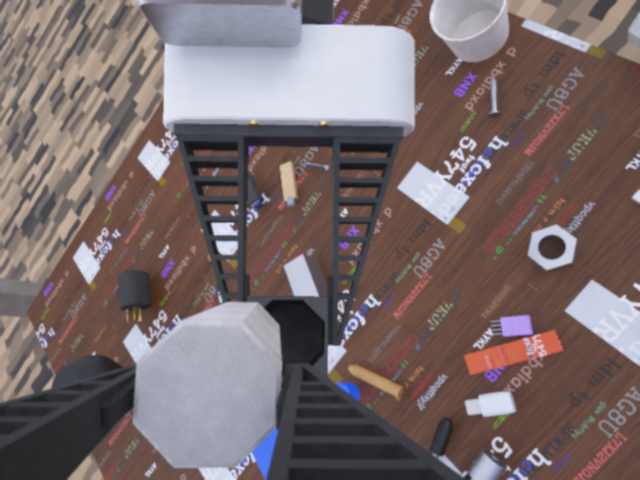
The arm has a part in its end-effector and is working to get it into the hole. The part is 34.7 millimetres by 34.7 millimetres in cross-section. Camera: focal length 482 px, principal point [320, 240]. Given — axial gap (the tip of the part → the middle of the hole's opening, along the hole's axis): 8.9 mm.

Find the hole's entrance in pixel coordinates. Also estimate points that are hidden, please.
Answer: [286, 337]
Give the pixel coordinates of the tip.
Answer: [241, 339]
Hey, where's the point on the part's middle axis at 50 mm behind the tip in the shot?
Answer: [232, 354]
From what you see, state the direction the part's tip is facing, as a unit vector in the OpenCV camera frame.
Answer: [-0.09, 0.09, 0.99]
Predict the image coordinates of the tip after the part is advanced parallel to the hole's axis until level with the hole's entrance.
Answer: [244, 338]
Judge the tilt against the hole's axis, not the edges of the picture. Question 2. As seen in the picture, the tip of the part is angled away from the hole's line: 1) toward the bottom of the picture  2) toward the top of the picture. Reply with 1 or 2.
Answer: 2
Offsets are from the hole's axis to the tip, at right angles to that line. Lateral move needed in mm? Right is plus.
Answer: 21 mm
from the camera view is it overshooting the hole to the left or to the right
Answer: to the left
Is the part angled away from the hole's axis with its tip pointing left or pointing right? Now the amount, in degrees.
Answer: left, 4 degrees
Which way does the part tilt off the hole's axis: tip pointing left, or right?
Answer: left
